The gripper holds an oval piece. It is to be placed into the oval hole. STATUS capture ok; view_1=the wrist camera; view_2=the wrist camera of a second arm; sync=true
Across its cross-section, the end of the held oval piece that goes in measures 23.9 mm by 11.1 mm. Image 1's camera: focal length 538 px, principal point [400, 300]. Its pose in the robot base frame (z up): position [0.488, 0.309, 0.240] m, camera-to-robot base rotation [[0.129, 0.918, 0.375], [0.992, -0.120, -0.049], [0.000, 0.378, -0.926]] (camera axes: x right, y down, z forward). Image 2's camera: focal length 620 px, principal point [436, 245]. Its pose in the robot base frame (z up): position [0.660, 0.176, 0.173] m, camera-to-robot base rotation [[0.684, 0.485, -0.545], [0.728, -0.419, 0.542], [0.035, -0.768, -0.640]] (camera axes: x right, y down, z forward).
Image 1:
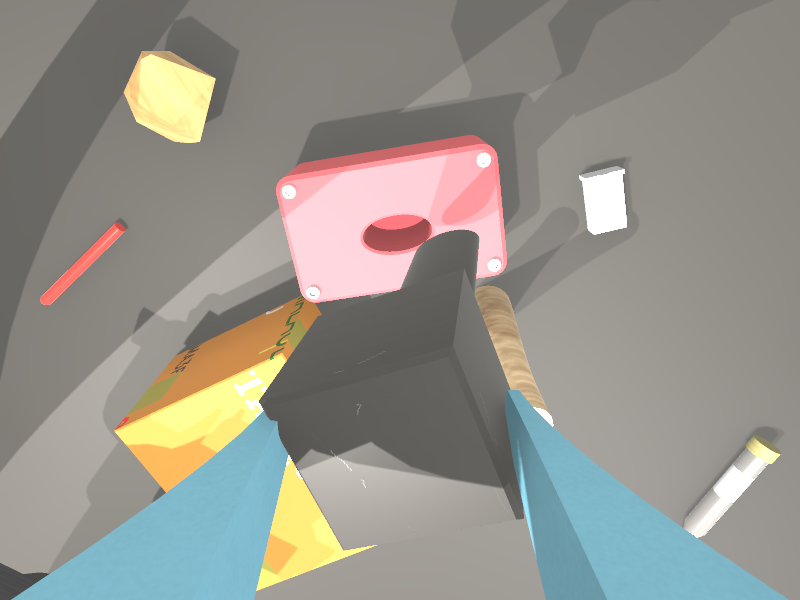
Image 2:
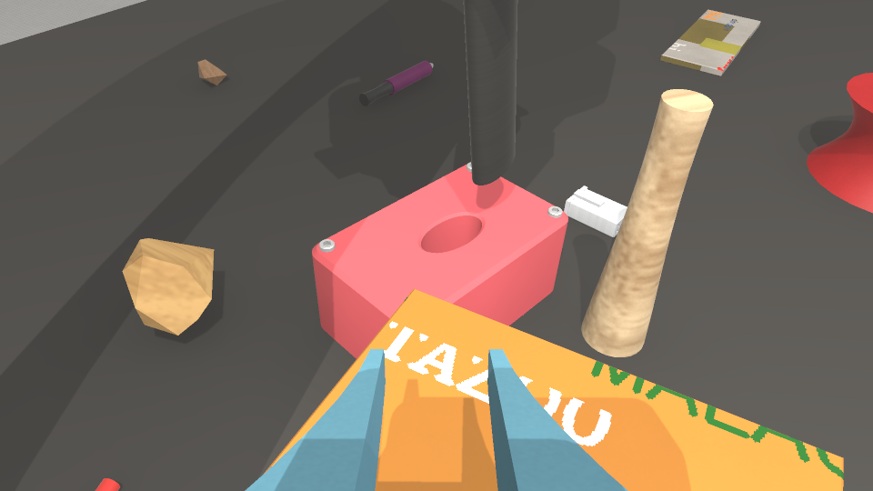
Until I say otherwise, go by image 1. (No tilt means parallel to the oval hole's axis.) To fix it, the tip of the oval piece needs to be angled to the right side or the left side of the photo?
It needs to be angled to the left side.

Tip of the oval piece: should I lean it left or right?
Left.

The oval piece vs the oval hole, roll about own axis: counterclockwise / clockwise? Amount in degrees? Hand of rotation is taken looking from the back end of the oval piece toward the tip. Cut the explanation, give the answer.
Counterclockwise, 13°

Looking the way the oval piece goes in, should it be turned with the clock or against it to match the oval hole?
With it

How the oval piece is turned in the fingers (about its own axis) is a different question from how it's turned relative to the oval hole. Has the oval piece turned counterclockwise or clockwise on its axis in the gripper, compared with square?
Counterclockwise

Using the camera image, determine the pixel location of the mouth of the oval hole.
[397, 234]

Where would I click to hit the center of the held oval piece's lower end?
[446, 247]

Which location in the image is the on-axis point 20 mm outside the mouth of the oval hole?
[397, 249]

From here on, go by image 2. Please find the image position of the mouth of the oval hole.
[452, 231]

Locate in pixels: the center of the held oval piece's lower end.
[493, 164]

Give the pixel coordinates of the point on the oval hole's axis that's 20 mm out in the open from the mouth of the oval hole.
[455, 184]

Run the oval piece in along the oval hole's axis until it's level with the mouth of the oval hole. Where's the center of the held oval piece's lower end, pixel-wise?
[488, 214]

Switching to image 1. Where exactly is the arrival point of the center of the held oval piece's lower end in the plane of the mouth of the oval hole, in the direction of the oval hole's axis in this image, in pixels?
[442, 231]

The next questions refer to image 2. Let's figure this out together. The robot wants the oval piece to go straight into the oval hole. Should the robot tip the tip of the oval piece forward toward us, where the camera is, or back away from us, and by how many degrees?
Forward toward us, 7 degrees.

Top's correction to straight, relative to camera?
7° away from the camera.
